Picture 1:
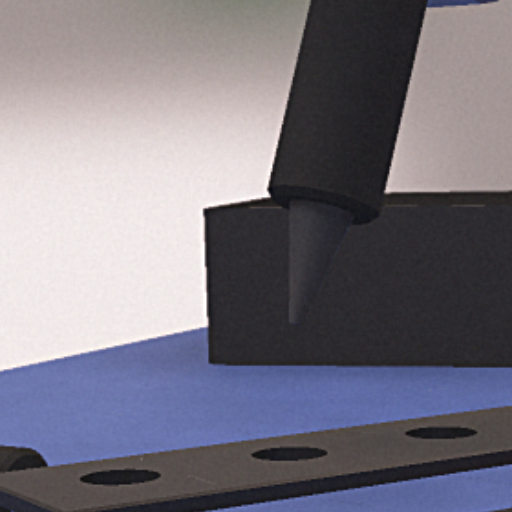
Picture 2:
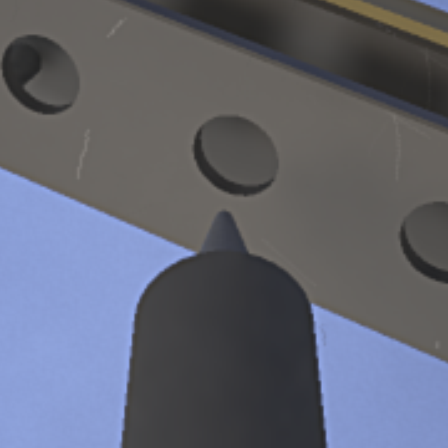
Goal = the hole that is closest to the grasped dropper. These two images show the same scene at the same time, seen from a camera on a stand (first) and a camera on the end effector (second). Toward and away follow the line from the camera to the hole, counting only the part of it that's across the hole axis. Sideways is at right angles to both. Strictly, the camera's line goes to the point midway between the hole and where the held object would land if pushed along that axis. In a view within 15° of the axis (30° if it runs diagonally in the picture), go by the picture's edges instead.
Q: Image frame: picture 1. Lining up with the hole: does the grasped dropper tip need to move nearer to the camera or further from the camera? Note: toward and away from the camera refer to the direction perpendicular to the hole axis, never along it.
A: nearer
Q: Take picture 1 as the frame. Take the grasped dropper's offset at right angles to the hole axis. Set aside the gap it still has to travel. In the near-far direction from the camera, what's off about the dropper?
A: It's too far from the camera.
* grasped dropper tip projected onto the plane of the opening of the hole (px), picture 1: (299, 446)
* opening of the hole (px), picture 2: (235, 156)
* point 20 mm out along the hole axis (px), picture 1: (285, 304)
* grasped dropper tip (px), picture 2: (223, 218)
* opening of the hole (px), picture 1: (289, 453)
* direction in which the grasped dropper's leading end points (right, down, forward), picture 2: [0.00, -0.38, 0.93]
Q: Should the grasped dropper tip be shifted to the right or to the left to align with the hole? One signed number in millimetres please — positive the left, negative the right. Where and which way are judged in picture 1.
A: 1.3
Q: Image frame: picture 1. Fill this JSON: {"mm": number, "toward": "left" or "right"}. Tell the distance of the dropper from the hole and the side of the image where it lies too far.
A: {"mm": 1.3, "toward": "right"}
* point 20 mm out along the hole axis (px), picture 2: (167, 251)
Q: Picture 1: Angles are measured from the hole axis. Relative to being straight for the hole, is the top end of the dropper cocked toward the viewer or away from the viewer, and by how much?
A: Away from the viewer, 14.4°
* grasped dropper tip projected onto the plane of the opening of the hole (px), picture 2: (276, 140)
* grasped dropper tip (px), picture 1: (295, 324)
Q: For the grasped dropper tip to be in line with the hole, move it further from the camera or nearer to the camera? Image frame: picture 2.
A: further
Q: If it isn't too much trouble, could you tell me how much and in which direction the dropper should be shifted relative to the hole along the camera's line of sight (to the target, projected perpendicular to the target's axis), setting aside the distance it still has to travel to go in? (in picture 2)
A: 4.9 mm away from the camera
